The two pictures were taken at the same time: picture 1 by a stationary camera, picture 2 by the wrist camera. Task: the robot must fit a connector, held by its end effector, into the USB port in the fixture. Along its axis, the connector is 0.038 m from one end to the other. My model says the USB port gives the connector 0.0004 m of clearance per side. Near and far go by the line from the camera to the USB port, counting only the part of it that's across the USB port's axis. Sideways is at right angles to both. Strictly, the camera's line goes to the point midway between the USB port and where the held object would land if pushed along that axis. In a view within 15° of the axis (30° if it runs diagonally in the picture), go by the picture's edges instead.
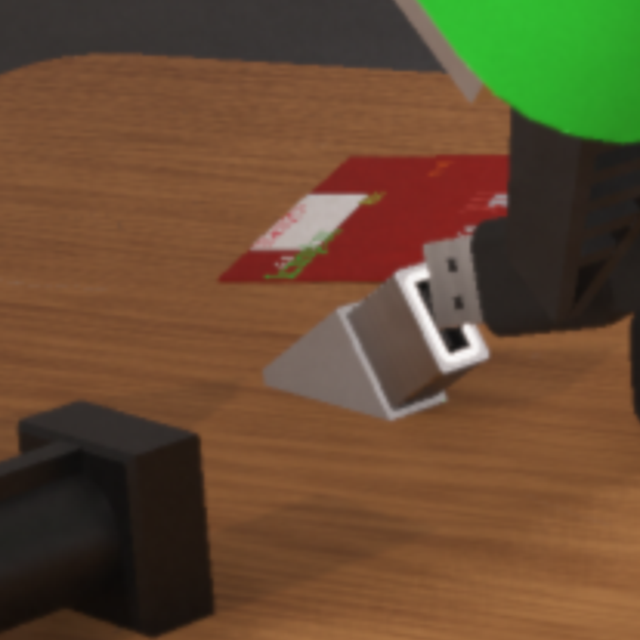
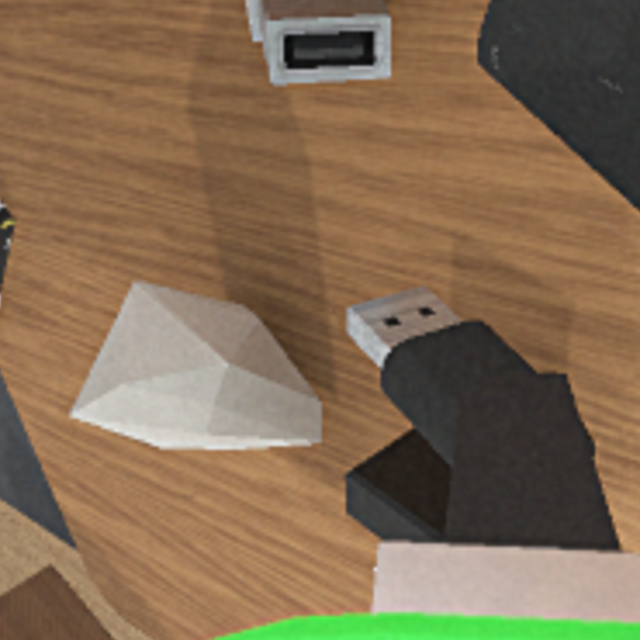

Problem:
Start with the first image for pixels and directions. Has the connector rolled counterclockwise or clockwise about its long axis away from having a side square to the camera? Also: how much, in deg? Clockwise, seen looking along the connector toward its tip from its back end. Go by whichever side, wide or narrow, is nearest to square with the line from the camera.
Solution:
counterclockwise, 4°
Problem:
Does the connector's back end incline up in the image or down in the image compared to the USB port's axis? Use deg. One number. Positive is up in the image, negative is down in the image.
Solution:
-21
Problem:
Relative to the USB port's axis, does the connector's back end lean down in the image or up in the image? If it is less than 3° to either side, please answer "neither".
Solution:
down
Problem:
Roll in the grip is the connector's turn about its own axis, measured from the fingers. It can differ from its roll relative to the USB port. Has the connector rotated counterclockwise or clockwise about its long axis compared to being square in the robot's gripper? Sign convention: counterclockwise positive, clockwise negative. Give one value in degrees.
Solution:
-5
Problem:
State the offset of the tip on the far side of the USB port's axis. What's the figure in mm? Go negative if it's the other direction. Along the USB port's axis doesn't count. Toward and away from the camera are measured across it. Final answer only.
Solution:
-22.3
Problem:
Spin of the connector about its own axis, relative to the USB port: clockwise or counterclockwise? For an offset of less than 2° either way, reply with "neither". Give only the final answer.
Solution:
clockwise
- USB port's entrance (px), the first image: (442, 314)
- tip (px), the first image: (440, 284)
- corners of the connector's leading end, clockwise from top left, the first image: (421, 244), (445, 240), (459, 324), (435, 329)
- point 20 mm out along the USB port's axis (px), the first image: (512, 260)
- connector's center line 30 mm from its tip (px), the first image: (588, 267)
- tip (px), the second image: (386, 308)
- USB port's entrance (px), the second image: (330, 50)
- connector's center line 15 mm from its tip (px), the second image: (446, 368)
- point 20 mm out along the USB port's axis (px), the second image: (352, 124)
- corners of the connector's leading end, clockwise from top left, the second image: (347, 305), (425, 283), (422, 311), (346, 333)
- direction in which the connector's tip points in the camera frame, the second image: [-0.57, -0.56, 0.60]
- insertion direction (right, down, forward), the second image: [-0.24, -0.68, 0.70]
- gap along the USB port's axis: 30.0 mm
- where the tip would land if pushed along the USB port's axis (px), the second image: (352, 185)
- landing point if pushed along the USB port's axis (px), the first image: (335, 368)
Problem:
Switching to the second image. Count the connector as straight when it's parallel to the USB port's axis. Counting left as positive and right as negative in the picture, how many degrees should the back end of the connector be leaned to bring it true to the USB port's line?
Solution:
21°
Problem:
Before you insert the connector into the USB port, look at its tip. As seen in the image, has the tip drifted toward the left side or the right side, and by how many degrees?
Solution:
The left side, 21 degrees
